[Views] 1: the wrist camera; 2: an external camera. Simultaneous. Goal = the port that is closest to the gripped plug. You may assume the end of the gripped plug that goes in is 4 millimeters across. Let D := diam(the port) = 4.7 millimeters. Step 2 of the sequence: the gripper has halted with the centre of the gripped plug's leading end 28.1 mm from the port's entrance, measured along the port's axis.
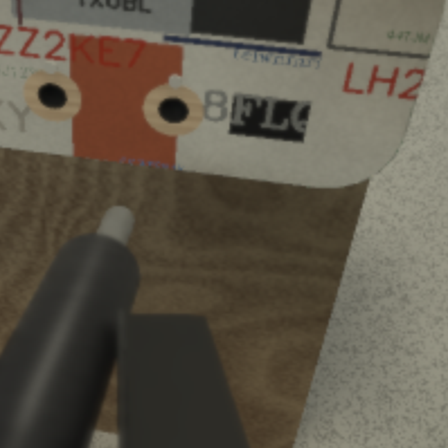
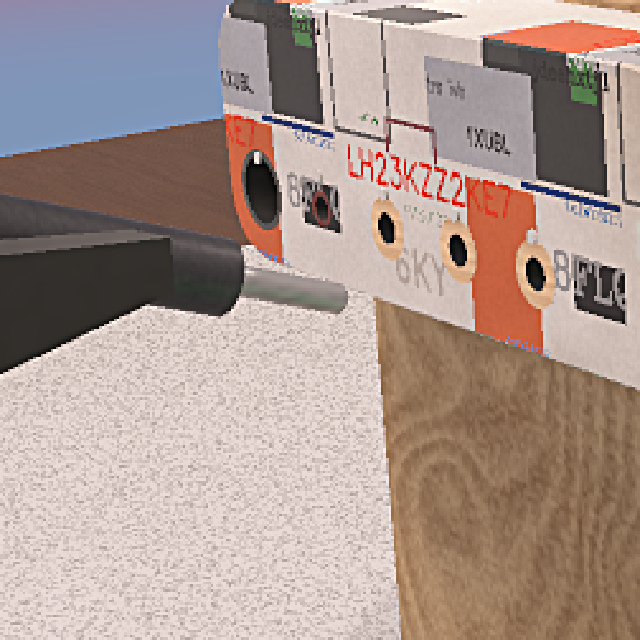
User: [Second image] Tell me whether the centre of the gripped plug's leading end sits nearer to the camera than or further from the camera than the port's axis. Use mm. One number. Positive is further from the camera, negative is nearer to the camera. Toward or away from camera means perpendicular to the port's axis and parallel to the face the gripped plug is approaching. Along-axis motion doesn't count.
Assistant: 2
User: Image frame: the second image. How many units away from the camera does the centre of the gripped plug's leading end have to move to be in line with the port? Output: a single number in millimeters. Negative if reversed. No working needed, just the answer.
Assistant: -2
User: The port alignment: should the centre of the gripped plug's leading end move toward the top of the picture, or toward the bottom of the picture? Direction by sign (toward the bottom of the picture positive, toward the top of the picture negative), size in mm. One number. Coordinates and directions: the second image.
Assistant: 2
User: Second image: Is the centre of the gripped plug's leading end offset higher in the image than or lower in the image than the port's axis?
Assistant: higher
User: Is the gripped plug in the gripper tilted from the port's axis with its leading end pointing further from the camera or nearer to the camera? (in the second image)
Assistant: further
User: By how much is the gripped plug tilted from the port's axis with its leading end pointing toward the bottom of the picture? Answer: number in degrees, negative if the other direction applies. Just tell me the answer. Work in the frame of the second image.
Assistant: 19
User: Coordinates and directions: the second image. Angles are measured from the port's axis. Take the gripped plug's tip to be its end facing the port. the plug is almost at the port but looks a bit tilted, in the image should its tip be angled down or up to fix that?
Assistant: its tip should be angled up.
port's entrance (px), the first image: (173, 110)
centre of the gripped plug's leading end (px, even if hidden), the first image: (119, 219)
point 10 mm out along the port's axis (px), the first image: (162, 149)
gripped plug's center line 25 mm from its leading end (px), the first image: (84, 301)
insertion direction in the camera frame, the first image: [0.21, -0.72, 0.67]
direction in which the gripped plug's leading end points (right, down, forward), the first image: [0.16, -0.43, 0.89]
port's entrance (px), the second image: (535, 274)
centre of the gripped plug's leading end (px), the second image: (342, 299)
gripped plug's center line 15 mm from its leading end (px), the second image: (243, 281)
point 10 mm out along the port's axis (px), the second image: (472, 288)
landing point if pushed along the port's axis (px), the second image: (523, 259)
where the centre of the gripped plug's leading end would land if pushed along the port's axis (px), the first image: (155, 99)
